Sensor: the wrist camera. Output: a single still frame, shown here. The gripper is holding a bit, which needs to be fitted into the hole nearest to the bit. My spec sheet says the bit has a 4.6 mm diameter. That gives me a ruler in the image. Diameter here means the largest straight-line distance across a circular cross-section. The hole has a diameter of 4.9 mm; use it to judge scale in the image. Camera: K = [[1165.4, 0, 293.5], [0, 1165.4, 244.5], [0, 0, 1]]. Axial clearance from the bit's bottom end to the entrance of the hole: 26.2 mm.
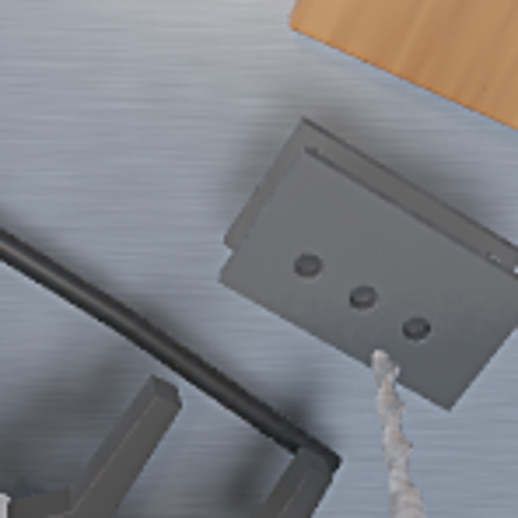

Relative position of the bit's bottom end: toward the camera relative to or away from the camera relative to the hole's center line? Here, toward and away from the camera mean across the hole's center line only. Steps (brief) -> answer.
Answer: Leading end at (385,359), hole at (363,299)
Gap along the axis ≈ 26.2 mm
Pushed straight in, it lands at (374,290)
Its miss has a component of 7.8 px toward the camera
Scale that way ≈ 4.9 px/mm
Offset = 7.8 / 4.9 = 1.6 mm
So: toward
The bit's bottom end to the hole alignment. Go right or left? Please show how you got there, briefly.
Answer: Leading end at (385,359), hole at (363,299)
Gap along the axis ≈ 26.2 mm
Pushed straight in, it lands at (374,290)
Its miss has a component of 12.4 px right
Scale that way ≈ 5.45 px/mm
Offset = 12.4 / 5.45 = 2.3 mm
So: left
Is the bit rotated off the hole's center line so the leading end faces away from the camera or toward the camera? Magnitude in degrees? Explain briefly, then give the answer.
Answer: If it were straight, the bit would be seen about 29° from end-on
It's seen about 29° from end-on
Its rear end leans 29 - 29 = 0°
So: 0 degrees
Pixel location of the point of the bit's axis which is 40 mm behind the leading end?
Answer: (406,507)
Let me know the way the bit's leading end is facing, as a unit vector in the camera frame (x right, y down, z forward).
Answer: [0.00, -0.40, 0.92]
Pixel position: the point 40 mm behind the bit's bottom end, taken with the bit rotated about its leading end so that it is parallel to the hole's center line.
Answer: (406,507)
